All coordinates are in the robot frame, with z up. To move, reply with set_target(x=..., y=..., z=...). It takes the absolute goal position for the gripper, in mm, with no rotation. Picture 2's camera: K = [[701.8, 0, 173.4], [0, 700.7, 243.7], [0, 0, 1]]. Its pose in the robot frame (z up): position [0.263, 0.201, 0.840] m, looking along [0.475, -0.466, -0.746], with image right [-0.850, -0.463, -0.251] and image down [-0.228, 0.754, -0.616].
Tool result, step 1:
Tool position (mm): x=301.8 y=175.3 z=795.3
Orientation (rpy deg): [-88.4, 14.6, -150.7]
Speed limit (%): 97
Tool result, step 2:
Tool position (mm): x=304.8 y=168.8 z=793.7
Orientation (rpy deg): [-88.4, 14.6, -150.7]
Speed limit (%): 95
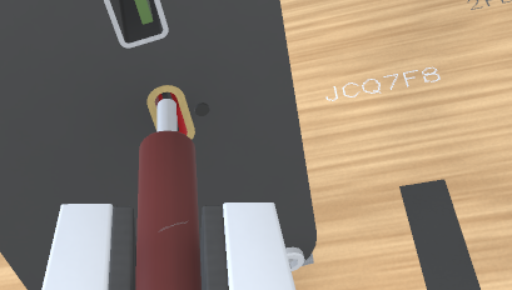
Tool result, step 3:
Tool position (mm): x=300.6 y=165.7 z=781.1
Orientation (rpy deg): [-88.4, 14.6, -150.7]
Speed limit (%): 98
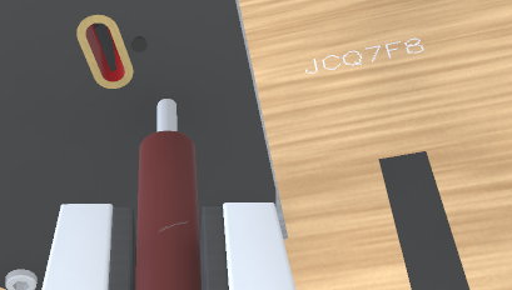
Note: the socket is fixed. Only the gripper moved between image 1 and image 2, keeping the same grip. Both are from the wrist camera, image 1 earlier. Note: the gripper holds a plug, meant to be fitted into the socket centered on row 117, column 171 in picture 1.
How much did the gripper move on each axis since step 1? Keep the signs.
x=-1.2 y=-9.6 z=-14.2
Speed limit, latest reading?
98%
